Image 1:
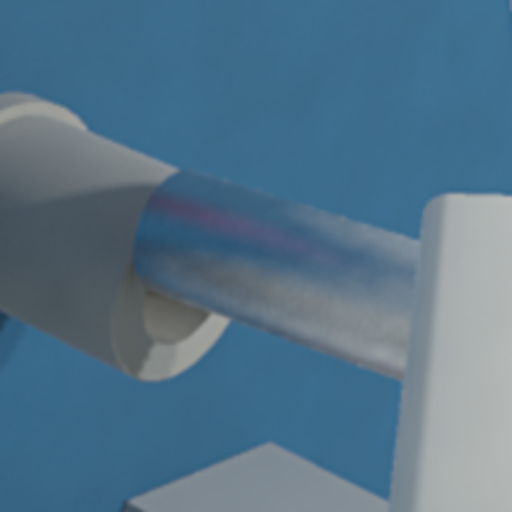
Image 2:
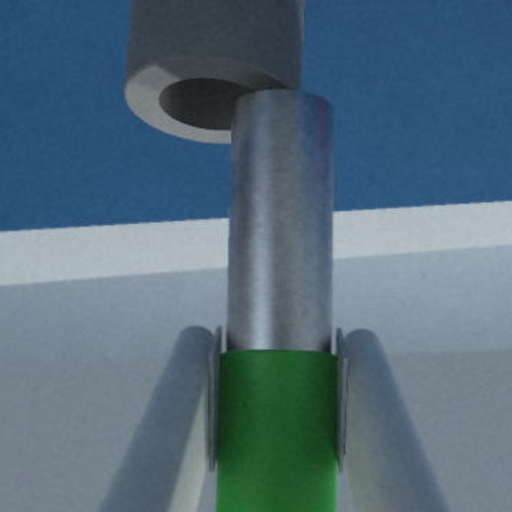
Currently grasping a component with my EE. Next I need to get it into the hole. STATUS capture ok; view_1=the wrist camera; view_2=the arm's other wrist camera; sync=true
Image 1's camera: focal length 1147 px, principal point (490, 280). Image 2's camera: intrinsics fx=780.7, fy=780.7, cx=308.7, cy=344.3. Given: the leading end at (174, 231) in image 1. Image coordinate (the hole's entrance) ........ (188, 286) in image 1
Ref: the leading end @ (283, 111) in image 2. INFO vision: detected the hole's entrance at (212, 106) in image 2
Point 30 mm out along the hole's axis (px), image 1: (348, 360)
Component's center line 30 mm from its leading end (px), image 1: (354, 291)
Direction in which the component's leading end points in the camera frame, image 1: [-0.91, -0.29, 0.29]
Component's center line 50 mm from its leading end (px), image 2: (278, 384)
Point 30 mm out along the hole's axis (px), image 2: (203, 262)
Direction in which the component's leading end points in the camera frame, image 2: [0.01, -0.99, 0.10]
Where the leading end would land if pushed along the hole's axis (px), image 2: (283, 105)
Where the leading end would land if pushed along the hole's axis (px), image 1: (168, 228)
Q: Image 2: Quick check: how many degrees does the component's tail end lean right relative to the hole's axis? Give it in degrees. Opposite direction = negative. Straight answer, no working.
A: 1
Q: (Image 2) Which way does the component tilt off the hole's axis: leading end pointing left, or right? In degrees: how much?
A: Left, 1 degree
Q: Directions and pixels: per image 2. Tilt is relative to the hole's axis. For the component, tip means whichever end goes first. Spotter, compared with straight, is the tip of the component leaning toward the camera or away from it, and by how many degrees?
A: Toward the camera, 5°
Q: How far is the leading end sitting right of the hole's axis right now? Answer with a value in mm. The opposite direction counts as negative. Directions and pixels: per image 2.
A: 12.9
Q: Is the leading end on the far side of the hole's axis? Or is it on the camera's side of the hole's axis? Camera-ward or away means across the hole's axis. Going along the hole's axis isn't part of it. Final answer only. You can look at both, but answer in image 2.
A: Camera's side
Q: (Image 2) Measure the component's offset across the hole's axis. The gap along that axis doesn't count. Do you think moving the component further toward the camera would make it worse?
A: Yes
